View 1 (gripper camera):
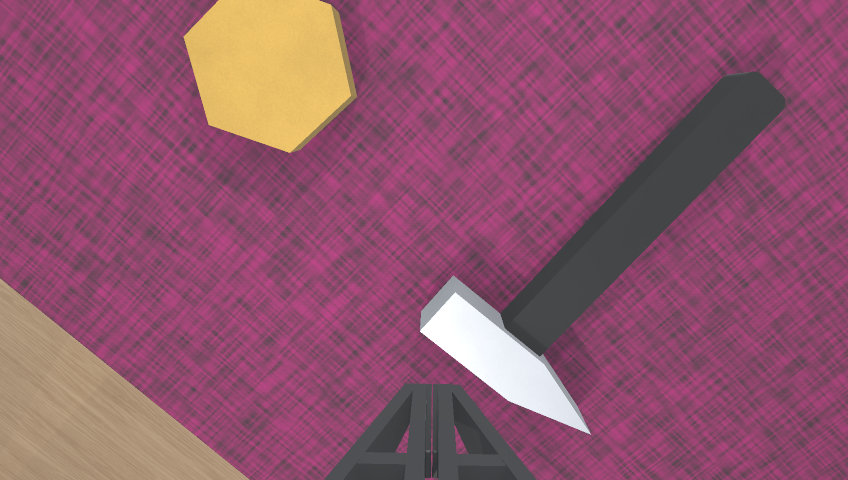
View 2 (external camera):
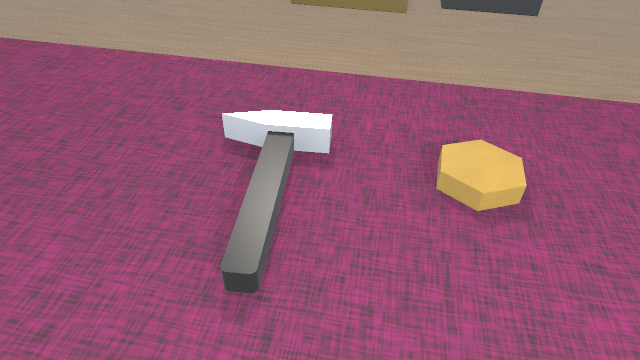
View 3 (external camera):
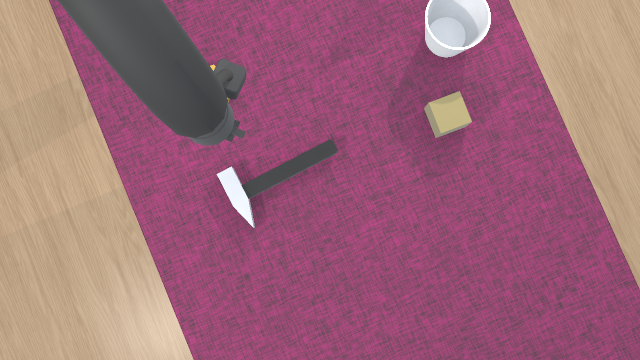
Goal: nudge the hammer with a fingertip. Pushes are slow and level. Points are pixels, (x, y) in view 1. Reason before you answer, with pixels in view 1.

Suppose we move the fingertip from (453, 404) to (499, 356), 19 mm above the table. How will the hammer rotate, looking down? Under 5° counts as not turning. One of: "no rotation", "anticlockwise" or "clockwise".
Center of mass: (509, 339)
Looking along the push, its line passes 1 mm left of the center of mass.
That leaves almost no lever to turn it.
Answer: no rotation
